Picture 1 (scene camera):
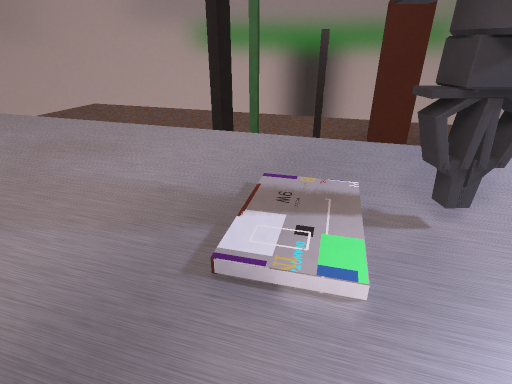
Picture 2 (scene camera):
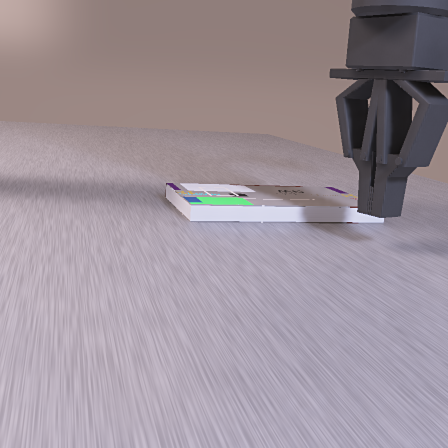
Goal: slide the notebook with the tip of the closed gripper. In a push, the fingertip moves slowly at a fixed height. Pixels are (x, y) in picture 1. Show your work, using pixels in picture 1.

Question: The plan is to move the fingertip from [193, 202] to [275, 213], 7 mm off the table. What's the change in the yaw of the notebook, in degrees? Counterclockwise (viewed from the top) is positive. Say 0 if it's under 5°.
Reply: Center of mass: [300, 218]
Looking along the push, its line passes 1 mm left of the center of mass.
That leaves almost no lever to turn it.
Answer: 0
